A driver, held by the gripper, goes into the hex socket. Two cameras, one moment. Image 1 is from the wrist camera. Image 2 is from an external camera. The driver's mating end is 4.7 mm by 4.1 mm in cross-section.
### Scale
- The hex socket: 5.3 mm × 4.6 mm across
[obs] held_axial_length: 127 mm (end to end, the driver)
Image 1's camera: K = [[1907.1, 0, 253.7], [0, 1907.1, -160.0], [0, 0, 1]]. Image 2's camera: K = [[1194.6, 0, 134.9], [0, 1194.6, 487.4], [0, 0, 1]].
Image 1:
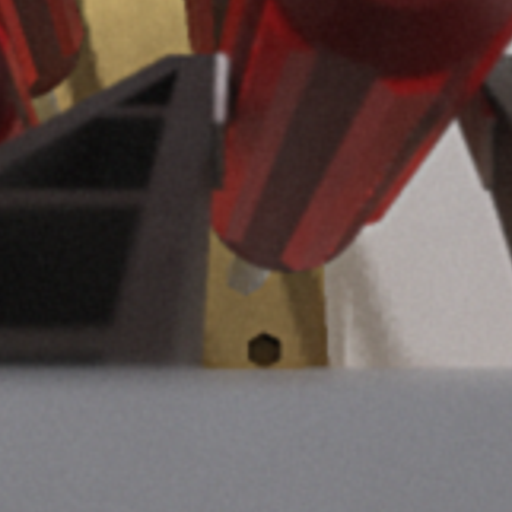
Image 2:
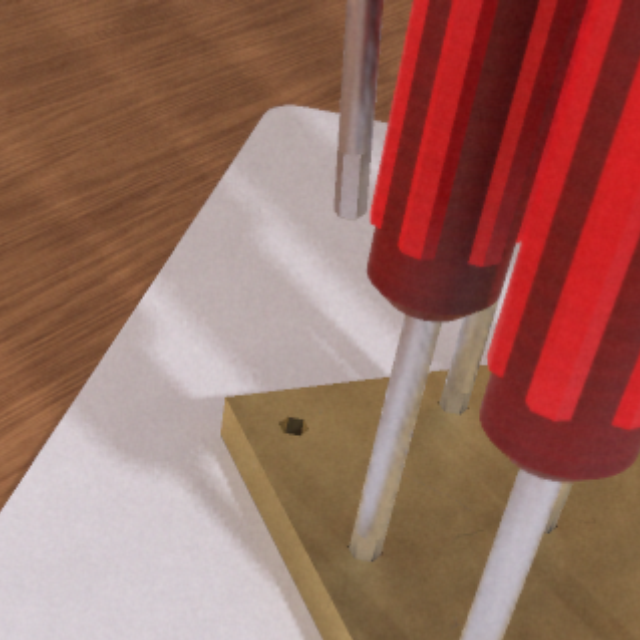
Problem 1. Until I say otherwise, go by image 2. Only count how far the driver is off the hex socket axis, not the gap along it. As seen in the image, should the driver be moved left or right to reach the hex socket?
Left

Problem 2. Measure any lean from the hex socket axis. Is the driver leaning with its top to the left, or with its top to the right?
Top to the left

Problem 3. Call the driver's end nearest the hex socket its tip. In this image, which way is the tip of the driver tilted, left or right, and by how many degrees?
Right, 6 degrees
